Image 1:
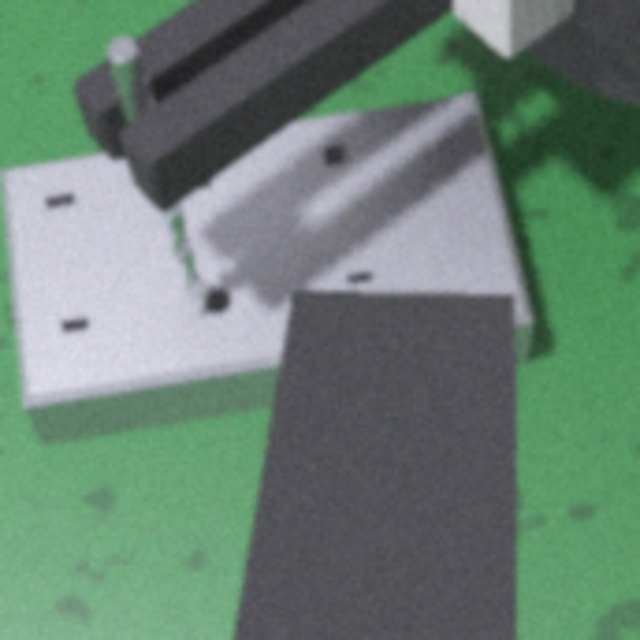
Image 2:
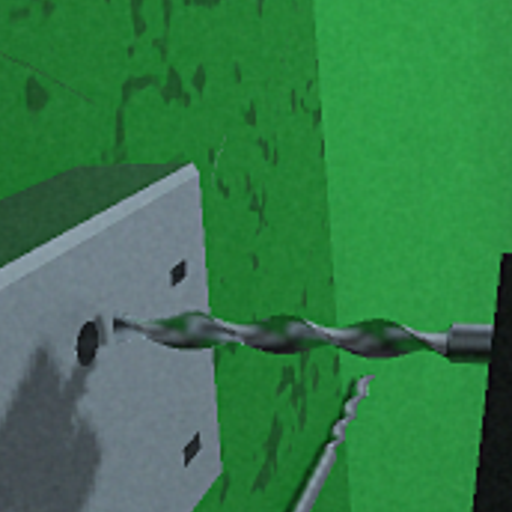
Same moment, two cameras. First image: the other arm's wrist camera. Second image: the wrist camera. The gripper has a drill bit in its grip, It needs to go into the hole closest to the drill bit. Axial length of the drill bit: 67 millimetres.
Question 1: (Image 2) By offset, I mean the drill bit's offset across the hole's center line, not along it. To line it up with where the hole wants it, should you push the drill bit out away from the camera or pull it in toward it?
Pull in
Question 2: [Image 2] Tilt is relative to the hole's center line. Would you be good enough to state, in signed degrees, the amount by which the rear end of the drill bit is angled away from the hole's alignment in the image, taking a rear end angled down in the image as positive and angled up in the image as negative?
+3°
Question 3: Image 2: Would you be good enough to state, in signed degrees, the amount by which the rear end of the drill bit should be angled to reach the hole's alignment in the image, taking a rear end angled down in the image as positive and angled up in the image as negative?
-3°
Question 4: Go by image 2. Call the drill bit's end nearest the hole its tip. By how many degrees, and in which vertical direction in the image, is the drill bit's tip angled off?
3° up
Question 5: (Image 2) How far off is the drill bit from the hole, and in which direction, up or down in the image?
1.7 mm up
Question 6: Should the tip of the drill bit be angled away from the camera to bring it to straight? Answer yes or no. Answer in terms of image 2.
yes
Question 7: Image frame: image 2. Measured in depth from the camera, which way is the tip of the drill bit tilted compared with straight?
Toward the camera
